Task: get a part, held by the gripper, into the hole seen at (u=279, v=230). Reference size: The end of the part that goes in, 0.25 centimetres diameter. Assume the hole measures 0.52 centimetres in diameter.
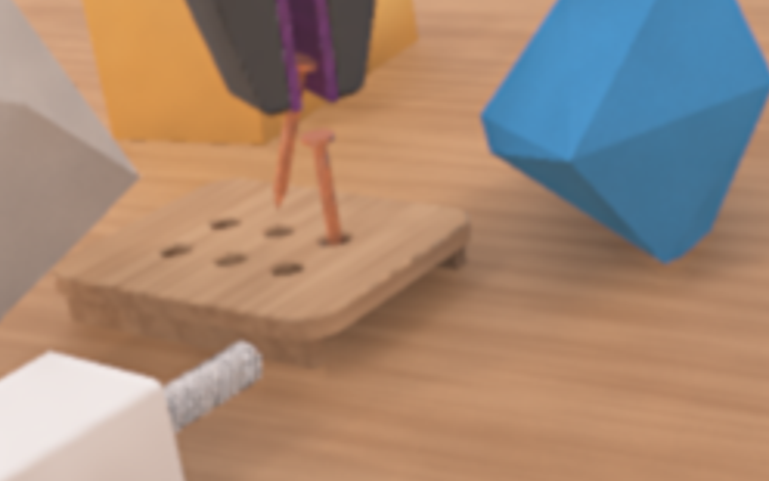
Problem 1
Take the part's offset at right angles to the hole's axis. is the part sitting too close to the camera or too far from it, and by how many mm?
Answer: too far from the camera, 9.6 mm
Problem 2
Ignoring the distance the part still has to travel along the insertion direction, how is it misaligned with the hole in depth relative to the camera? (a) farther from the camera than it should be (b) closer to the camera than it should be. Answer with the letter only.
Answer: a
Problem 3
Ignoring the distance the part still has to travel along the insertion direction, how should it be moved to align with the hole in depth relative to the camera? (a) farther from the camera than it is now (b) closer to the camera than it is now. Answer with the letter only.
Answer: b
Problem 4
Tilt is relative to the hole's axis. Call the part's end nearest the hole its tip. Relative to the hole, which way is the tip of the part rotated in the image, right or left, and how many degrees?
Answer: Left, 17.7 degrees
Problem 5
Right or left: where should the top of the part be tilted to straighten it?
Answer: left
